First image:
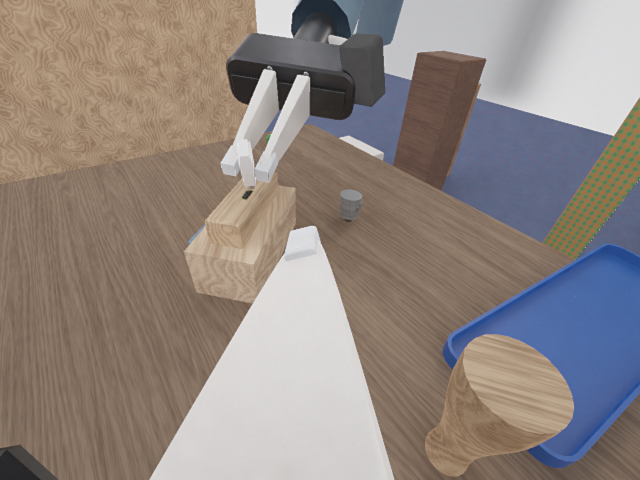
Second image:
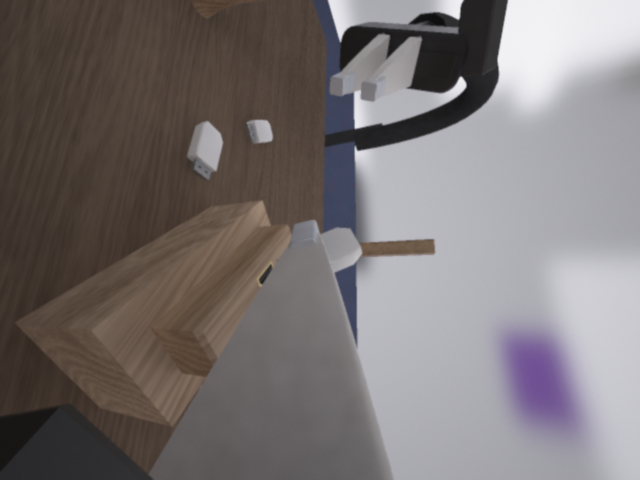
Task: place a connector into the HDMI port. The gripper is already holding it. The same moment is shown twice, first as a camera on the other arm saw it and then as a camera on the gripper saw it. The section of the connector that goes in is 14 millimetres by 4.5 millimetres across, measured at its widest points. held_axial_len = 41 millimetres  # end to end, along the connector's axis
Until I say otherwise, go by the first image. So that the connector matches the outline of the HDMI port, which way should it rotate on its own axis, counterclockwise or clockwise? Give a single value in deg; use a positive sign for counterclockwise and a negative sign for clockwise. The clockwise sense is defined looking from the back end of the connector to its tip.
-23
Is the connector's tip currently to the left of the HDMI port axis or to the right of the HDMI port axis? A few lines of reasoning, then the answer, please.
Tip at (250, 181), HDMI port at (247, 194)
Gap along the axis ≈ 10.8 mm
Pushed straight in, it lands at (252, 193)
Its miss has a component of 5.3 px right
Scale that way ≈ 1.24 px/mm
Offset = 5.3 / 1.24 = 4.3 mm
=> Right
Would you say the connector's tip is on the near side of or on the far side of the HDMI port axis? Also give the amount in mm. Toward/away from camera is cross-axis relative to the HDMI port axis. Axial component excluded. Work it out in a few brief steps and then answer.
The first image: tip at (250, 181), HDMI port at (247, 194)
The second image: tip at (280, 272), HDMI port at (266, 274)
Let g be the gap along the axis, d the offset away from the first image's camera, and s the offset to the right in the first image
s ≈ 4.2 mm
In the first image it looks 9.9 mm out along the axis: 0.86 g + 0.5 d = 9.9
In the second image it looks -1.0 mm across the axis (down is positive): 0.87 d - 0.48 s = -1.0
Solving: g = 10.8 mm, d = 1.2 mm
=> Far side, 1.2 mm
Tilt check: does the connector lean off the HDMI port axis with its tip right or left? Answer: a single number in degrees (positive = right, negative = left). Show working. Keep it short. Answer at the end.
Tip at (250, 181)
30 mm back along its center line: (245, 158)
If it were straight, that would be at (246, 145)
The difference has a component of 2.7 px left
At about 1.41 px/mm, that's 2.7 / 1.41 = 1.9 mm
Its back end leans asin(1.9 / 30) = 4° that way, so its tip points right
=> 4
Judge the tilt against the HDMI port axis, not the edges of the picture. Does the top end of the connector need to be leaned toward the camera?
No
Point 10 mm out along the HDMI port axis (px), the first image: (245, 183)
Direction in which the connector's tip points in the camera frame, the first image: [-0.09, 0.37, 0.92]
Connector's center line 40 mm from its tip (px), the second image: (354, 241)
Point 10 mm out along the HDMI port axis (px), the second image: (283, 274)
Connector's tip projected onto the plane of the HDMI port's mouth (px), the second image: (261, 272)
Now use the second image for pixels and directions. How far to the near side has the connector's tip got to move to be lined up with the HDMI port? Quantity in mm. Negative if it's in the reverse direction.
-4.3
